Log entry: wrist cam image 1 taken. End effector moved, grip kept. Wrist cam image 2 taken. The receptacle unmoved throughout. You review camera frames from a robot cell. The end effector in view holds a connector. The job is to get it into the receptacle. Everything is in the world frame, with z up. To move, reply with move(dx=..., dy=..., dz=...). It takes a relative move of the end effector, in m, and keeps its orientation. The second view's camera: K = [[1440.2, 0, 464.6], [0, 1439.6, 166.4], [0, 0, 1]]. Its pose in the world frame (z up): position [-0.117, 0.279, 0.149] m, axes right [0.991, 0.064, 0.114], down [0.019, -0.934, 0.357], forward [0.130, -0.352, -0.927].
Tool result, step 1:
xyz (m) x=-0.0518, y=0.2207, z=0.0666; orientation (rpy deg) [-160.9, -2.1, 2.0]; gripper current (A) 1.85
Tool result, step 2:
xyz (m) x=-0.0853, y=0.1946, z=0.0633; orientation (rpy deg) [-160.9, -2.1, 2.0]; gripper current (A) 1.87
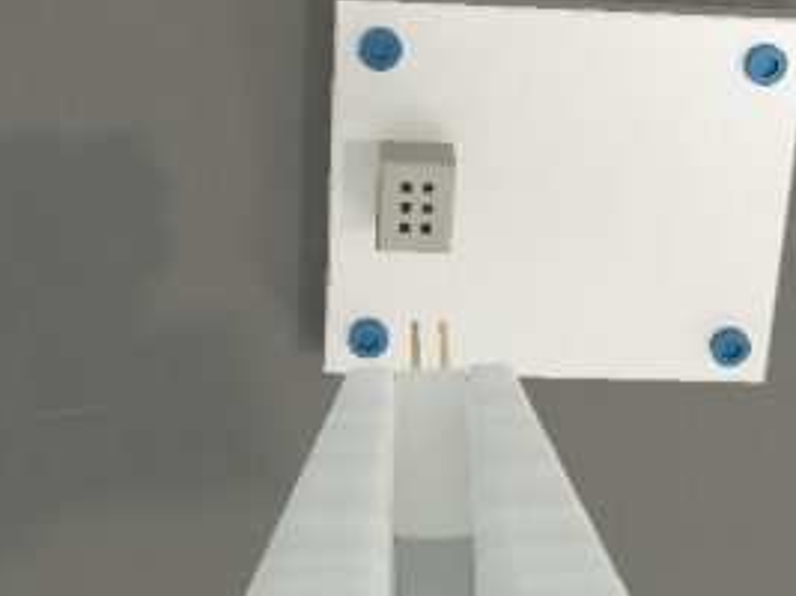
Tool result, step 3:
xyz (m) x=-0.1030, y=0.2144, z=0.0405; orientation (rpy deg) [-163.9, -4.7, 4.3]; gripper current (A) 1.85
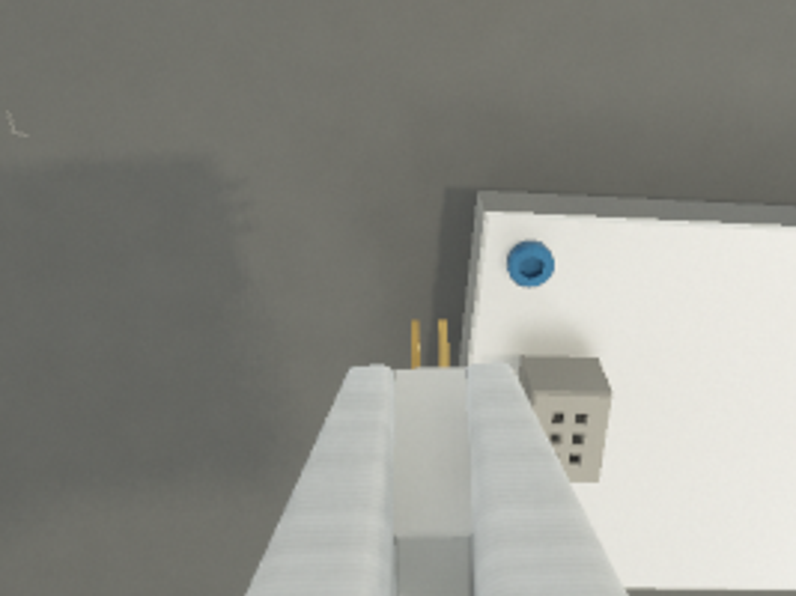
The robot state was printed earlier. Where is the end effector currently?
x=-0.1030, y=0.2144, z=0.0405
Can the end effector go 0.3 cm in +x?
move(dx=0.0030, dy=0.0000, dz=0.0000)
